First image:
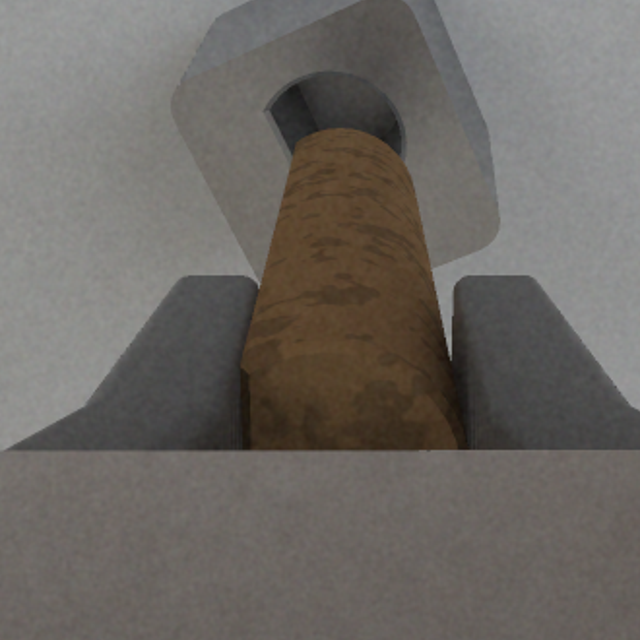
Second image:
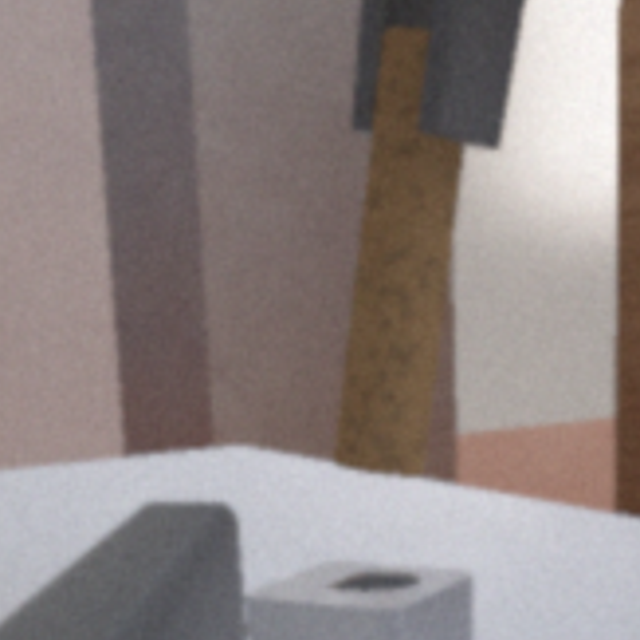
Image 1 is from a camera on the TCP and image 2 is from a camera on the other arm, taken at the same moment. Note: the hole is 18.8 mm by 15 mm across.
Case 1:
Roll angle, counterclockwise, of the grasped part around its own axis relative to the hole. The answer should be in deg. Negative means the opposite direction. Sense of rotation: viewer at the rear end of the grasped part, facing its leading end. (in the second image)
-24
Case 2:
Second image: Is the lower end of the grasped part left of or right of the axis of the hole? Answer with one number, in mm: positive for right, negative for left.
+2.0
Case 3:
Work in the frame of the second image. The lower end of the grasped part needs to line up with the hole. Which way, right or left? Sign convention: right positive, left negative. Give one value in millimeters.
-2.0
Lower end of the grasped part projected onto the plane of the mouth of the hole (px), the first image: (349, 141)
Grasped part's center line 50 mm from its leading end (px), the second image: (409, 212)
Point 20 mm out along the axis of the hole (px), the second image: (367, 482)
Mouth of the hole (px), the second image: (371, 580)
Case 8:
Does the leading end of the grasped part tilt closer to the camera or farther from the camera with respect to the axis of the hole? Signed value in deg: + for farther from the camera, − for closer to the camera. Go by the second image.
-4
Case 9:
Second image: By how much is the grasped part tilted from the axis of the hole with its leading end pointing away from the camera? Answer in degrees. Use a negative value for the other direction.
-4
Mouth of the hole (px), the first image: (331, 146)
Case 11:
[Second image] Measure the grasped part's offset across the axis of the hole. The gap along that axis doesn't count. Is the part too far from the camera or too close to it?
Too close to the camera, by 1.6 mm.
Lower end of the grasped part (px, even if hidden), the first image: (340, 203)
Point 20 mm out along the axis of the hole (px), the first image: (320, 200)
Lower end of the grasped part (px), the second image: (377, 470)
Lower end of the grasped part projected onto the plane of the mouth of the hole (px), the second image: (381, 582)
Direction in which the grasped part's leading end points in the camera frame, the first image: [0.00, -0.35, 0.94]
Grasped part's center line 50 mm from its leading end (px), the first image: (334, 327)
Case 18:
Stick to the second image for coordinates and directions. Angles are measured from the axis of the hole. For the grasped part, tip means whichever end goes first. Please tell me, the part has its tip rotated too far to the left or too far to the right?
Too far to the left.
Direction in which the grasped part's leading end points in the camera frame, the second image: [-0.15, 0.97, 0.18]
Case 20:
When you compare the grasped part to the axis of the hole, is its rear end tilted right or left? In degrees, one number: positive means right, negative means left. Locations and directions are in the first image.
+1
